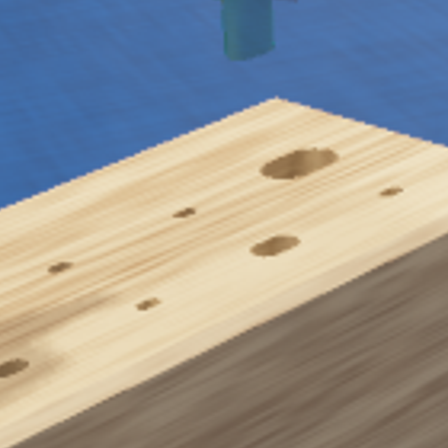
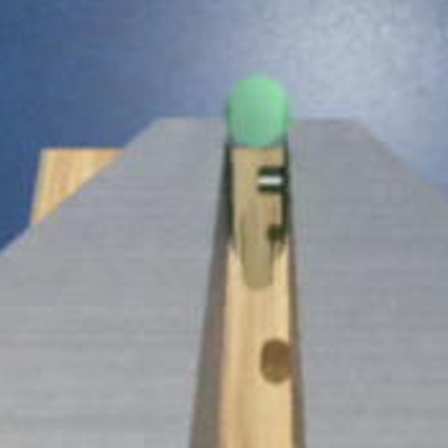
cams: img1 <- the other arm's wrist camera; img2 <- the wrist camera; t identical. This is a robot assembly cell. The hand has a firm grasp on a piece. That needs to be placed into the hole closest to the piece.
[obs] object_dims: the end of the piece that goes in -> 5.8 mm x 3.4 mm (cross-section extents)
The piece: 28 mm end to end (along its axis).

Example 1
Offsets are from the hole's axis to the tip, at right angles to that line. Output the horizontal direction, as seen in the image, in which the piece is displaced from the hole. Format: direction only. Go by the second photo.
left

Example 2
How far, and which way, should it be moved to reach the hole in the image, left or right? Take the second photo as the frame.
2.0 mm right

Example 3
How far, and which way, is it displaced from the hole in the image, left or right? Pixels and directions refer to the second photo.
2.0 mm left
